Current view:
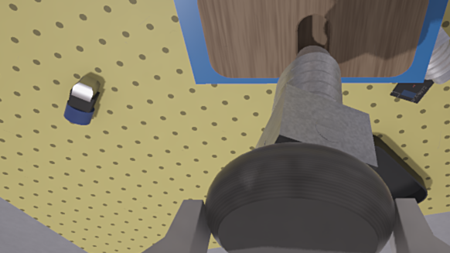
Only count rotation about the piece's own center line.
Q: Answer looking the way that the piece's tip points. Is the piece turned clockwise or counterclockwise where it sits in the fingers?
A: Clockwise

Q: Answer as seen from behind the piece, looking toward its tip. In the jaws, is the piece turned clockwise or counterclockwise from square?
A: Clockwise

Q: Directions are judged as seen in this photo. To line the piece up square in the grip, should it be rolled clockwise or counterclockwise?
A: Counterclockwise
